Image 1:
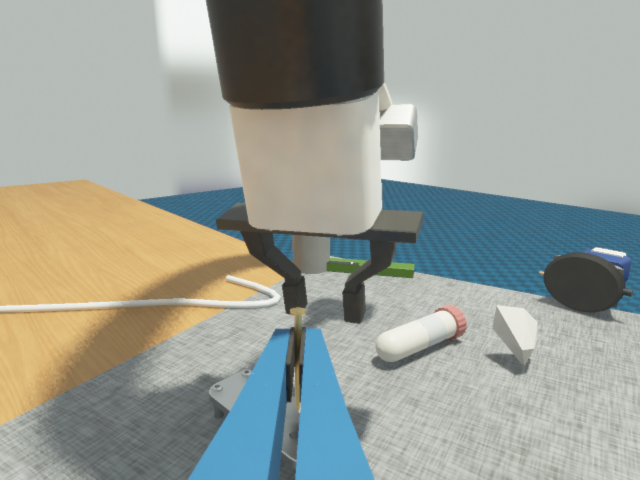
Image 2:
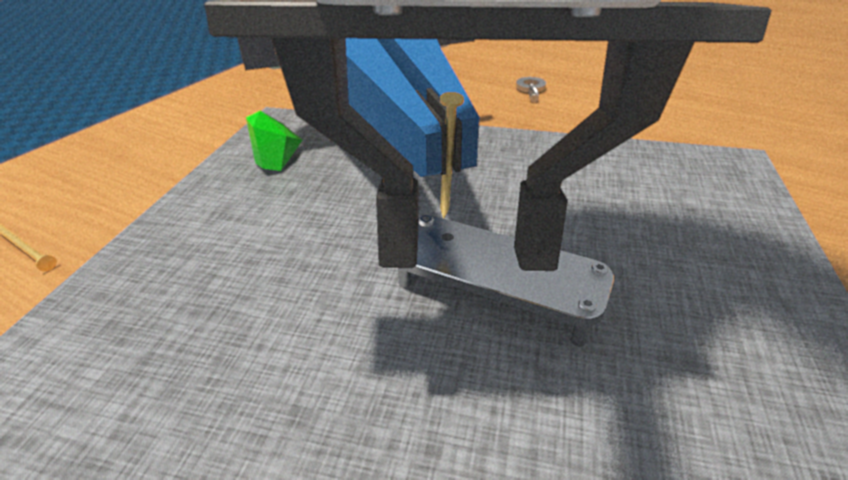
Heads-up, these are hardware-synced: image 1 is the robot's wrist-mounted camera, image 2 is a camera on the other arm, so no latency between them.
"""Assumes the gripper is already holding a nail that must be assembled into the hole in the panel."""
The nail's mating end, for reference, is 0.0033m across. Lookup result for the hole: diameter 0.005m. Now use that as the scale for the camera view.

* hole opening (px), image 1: (294, 435)
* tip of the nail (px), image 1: (298, 413)
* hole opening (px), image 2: (447, 237)
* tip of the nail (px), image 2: (443, 218)
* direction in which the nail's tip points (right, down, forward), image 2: [-0.02, 0.70, 0.71]
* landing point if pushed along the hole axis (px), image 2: (443, 240)
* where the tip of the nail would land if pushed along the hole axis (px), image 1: (299, 432)

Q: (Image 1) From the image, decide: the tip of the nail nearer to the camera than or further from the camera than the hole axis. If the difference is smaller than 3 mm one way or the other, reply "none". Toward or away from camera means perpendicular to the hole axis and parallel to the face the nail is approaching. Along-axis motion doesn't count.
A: none

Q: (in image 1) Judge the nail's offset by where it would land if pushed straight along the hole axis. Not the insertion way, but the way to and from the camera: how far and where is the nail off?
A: 1.6 mm too far from the camera

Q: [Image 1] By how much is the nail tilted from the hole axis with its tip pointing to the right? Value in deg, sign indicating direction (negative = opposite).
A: -0.4

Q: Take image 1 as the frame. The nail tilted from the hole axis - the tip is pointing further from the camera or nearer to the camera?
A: nearer

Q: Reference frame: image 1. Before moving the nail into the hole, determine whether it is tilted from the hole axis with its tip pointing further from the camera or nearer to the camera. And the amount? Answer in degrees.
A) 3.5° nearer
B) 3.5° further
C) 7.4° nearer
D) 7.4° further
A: C

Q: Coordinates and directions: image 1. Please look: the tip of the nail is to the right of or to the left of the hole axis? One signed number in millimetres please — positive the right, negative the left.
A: 2.3
